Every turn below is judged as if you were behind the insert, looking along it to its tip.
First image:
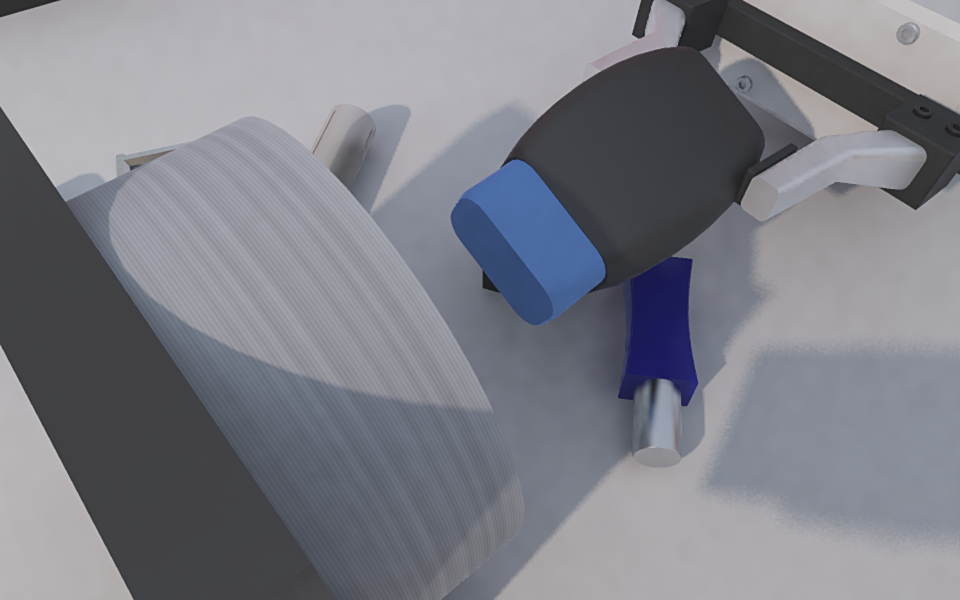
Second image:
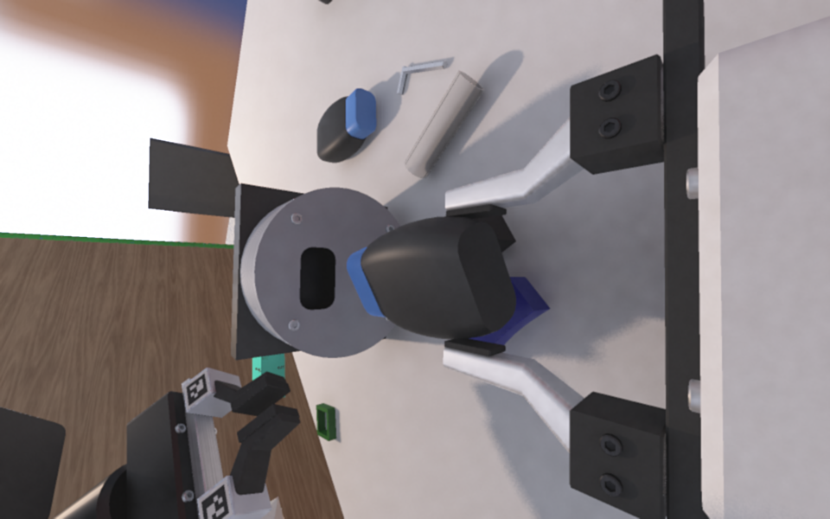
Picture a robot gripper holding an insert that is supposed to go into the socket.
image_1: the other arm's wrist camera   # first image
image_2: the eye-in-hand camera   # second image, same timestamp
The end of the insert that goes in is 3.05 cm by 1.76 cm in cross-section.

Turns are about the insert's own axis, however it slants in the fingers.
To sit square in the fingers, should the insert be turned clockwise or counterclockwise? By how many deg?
26 degrees clockwise
